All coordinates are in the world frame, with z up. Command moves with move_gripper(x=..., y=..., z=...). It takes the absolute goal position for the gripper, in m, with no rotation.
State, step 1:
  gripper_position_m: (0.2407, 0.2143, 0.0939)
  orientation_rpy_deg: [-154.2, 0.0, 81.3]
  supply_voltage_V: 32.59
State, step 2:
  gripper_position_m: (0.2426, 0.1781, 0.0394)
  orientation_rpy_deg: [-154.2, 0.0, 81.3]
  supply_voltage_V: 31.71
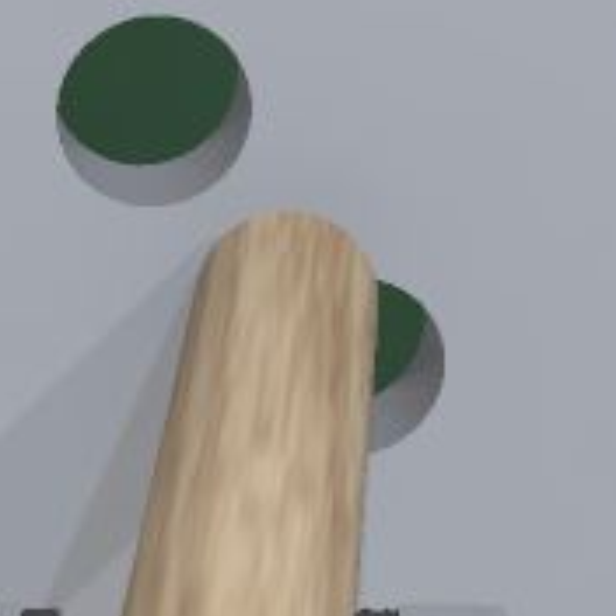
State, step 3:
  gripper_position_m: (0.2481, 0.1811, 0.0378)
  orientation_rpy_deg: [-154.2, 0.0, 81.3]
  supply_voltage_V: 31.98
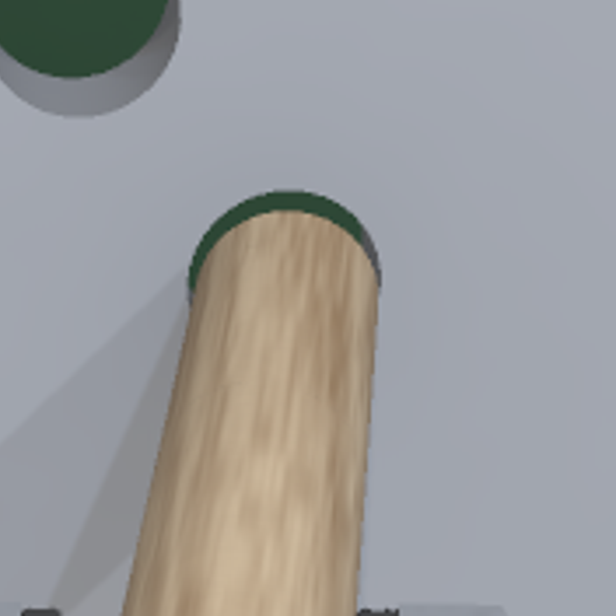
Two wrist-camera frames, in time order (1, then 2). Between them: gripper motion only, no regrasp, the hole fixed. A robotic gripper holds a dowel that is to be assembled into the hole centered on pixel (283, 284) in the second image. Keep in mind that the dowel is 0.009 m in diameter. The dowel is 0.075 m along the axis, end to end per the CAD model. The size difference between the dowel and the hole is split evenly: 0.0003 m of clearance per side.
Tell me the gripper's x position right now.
0.2481
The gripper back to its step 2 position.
move_gripper(x=0.2426, y=0.1781, z=0.0394)
